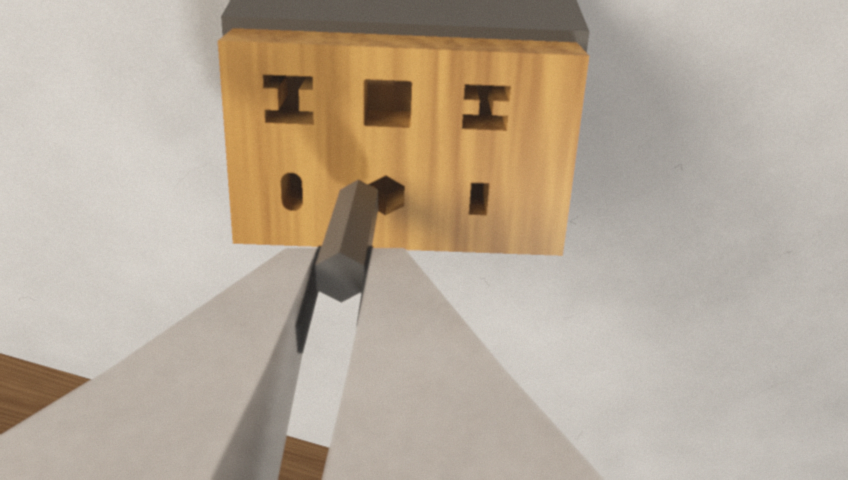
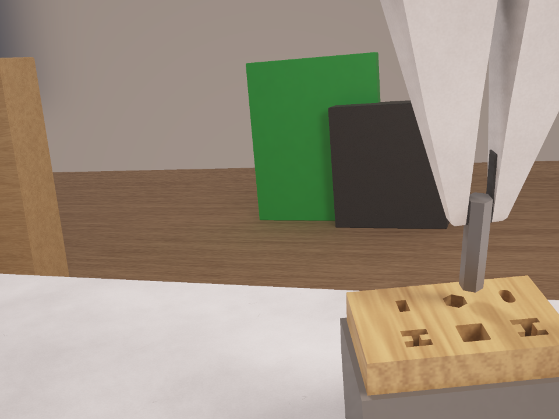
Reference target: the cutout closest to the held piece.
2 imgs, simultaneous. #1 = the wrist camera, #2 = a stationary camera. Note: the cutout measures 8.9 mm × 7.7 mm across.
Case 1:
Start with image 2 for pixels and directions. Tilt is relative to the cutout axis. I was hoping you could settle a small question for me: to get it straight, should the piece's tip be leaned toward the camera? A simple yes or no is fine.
Yes
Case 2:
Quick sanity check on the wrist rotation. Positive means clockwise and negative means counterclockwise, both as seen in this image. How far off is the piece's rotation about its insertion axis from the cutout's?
-2°
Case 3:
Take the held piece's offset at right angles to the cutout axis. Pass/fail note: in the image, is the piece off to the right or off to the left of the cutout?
Off to the right
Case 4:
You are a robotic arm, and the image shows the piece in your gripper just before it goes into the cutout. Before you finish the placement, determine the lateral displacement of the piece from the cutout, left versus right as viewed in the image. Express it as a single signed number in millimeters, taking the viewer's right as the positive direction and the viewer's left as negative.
+5.1 mm
